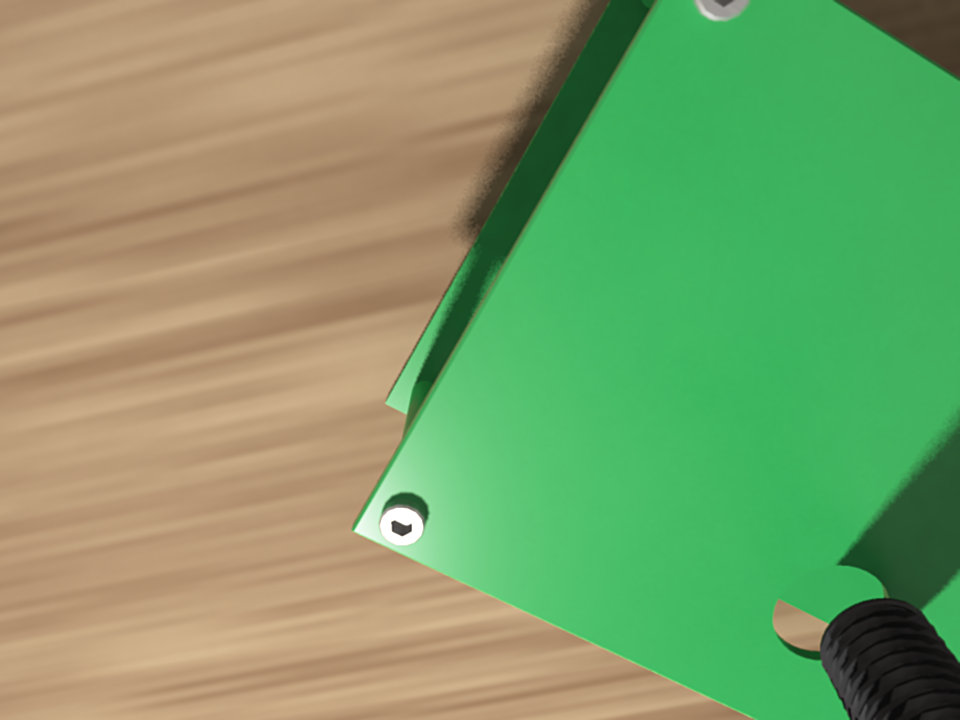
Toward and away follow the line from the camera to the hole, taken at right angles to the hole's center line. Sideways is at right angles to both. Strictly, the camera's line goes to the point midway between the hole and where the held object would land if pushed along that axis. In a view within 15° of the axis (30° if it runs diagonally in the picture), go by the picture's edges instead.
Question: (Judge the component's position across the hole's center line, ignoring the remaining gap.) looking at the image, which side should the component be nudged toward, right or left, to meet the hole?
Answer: left
